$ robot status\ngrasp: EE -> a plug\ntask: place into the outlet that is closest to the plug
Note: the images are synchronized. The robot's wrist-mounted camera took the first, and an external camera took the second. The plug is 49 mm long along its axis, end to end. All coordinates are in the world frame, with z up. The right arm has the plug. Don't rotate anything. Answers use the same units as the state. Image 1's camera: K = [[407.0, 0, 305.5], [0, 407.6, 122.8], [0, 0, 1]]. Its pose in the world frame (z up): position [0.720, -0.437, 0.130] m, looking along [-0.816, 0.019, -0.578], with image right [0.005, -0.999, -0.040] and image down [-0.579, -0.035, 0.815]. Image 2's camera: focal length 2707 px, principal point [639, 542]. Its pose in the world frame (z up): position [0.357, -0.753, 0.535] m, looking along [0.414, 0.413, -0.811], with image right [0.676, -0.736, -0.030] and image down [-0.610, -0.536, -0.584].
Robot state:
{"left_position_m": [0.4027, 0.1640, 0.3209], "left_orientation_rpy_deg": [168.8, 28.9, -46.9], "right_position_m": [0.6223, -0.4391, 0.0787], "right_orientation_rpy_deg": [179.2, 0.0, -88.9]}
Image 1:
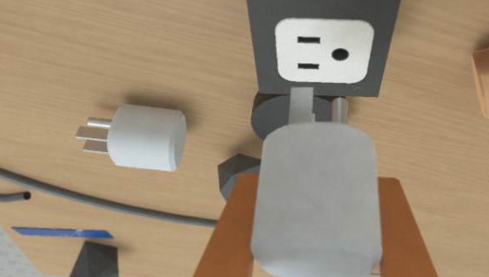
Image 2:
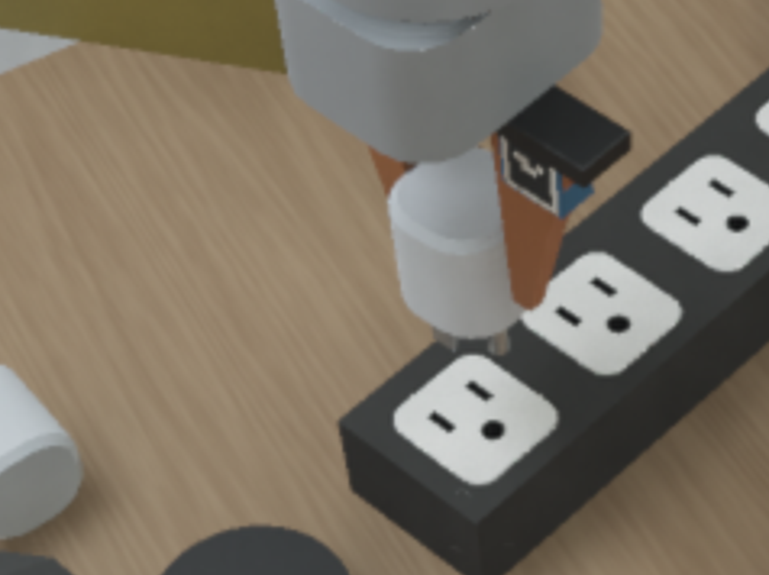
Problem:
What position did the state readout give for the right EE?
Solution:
[0.6223, -0.4391, 0.0787]
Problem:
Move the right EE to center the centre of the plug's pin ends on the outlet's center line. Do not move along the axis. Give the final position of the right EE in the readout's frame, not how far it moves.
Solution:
[0.6174, -0.4397, 0.0787]
